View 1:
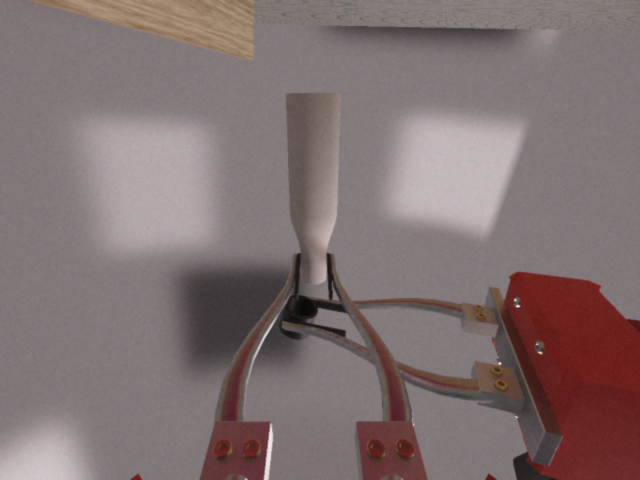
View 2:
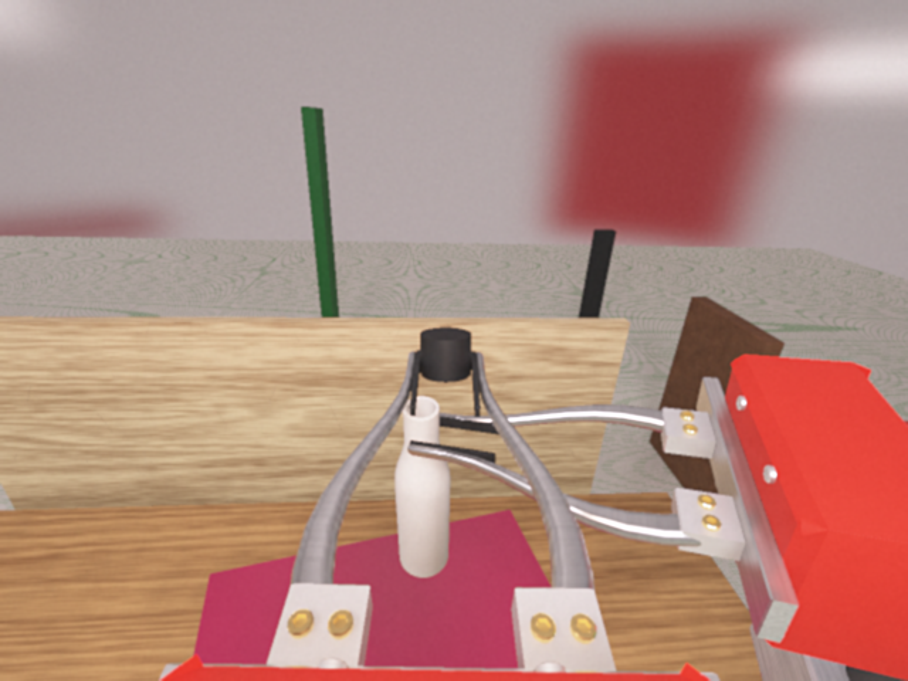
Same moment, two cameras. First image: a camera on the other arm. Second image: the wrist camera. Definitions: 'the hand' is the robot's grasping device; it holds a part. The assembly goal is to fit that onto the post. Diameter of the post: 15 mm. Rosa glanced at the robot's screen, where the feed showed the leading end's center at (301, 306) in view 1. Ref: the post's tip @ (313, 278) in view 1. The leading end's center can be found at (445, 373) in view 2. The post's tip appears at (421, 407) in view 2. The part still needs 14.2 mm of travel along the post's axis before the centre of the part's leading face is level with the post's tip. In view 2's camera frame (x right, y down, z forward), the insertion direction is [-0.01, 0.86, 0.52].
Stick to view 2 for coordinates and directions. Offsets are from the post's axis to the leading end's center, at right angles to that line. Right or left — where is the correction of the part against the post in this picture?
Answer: Left
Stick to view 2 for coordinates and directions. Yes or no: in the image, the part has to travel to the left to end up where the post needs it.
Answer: Yes
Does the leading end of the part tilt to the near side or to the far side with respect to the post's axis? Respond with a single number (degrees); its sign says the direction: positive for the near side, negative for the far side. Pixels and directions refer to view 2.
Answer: 16
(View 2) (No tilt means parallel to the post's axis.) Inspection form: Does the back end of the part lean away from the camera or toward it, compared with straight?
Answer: The back end leans 16° away from the camera.
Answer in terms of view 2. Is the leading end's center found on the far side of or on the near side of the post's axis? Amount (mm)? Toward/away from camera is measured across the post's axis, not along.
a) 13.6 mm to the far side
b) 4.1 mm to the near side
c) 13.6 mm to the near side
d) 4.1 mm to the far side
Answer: d
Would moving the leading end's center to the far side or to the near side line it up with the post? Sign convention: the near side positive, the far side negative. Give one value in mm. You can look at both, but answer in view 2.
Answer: 4.1
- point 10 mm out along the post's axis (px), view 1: (313, 292)
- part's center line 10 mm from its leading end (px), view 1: (297, 318)
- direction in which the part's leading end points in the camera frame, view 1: [0.25, -0.85, -0.46]
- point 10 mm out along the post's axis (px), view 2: (420, 388)
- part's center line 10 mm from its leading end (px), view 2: (445, 350)
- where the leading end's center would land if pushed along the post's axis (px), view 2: (445, 401)
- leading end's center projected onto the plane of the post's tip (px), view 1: (301, 285)
